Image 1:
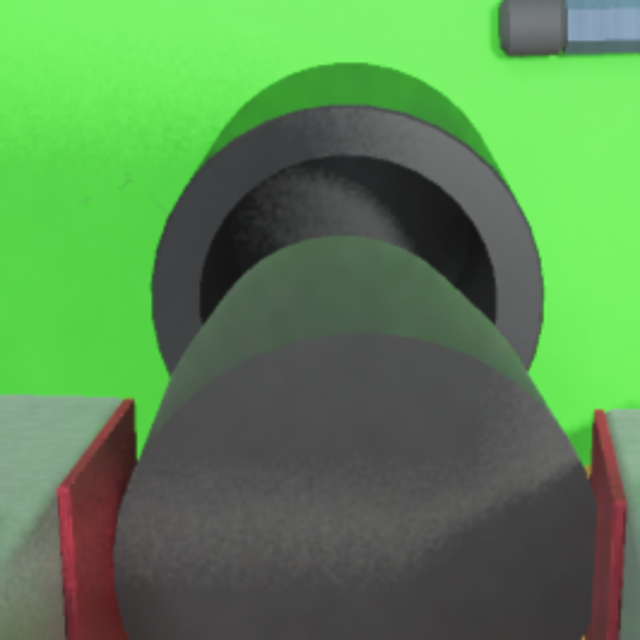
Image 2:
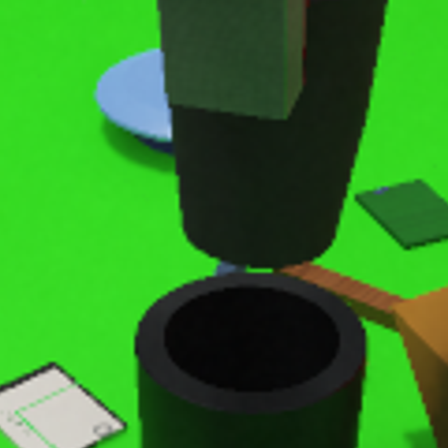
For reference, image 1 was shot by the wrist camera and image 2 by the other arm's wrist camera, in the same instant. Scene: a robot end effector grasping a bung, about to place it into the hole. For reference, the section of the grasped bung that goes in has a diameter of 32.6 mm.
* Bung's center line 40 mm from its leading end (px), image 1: [357, 534]
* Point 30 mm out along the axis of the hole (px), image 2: [255, 196]
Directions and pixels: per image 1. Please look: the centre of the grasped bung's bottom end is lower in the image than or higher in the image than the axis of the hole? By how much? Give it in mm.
Lower, 1 mm
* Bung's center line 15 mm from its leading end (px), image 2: [264, 148]
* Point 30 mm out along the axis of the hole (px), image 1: [346, 378]
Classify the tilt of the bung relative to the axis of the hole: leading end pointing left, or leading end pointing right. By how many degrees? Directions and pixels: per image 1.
Left, 2°
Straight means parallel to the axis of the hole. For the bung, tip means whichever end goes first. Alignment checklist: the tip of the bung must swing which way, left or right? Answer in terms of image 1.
right
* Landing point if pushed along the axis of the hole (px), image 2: [256, 338]
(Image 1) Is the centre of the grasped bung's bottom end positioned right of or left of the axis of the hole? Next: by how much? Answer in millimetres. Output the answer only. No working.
0 mm
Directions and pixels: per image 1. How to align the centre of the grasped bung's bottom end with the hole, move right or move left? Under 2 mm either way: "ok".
ok
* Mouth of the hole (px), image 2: [251, 336]
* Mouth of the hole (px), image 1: [348, 304]
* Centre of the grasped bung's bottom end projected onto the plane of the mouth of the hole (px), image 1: [344, 312]
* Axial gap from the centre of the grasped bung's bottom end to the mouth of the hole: 24 mm
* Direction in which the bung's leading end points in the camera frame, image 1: [-0.08, -0.33, 0.94]
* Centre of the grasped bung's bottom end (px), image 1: [342, 371]
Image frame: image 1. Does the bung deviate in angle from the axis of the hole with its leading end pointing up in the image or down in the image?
Up
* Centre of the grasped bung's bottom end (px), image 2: [259, 227]
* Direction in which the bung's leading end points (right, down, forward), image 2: [-0.07, 0.76, 0.65]
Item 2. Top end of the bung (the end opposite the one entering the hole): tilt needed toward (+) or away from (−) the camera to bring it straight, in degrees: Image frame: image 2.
2°
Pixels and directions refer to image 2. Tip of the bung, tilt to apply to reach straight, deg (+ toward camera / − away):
-2°
